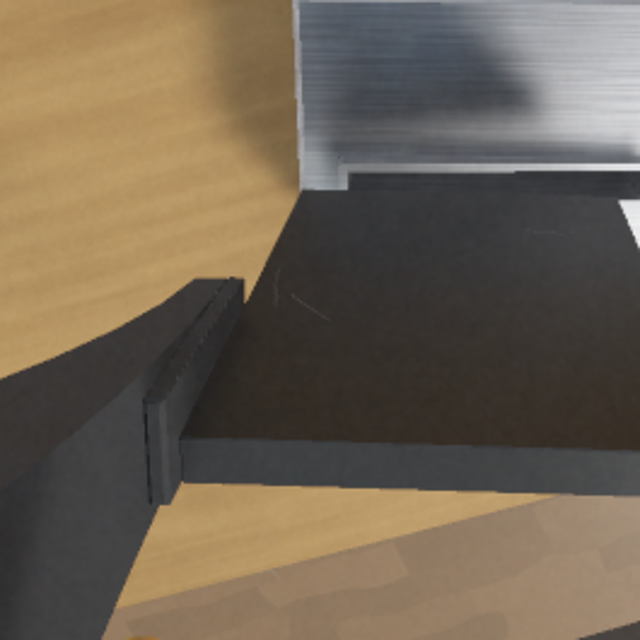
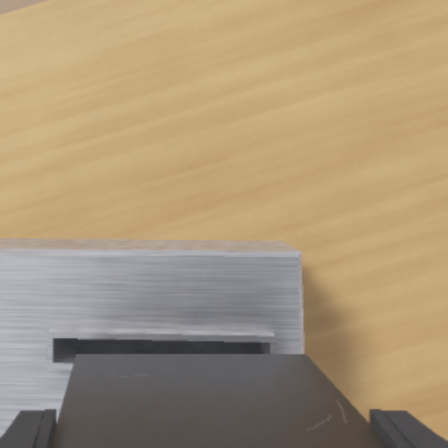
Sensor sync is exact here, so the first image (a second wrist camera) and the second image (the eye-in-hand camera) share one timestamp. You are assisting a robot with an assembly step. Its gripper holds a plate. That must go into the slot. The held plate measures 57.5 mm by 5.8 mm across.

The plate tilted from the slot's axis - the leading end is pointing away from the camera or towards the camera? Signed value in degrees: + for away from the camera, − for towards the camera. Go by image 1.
3

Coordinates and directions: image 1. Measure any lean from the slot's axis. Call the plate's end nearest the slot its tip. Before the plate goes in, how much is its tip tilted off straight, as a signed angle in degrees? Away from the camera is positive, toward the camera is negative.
+3°

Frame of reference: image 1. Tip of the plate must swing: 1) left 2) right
1

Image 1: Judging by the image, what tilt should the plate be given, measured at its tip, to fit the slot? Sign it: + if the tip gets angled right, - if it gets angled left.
-4°

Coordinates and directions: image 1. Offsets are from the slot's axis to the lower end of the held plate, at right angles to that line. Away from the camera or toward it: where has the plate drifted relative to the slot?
Toward it

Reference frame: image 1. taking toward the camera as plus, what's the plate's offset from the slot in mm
+2.2 mm
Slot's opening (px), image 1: [496, 186]
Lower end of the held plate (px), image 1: [459, 207]
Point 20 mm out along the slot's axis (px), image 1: [509, 231]
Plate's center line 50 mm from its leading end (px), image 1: [455, 357]
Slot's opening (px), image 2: [160, 352]
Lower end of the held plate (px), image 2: [191, 366]
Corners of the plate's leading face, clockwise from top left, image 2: [76, 353], [305, 353], [306, 378], [75, 378]
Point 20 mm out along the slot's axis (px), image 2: [157, 374]
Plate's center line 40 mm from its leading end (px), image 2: [210, 432]
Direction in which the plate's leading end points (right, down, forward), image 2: [0.00, 0.09, 1.00]
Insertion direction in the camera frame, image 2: [0.08, 0.12, 0.99]
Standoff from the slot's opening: 10.6 mm
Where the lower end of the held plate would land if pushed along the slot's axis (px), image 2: [190, 354]
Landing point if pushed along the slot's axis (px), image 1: [455, 184]
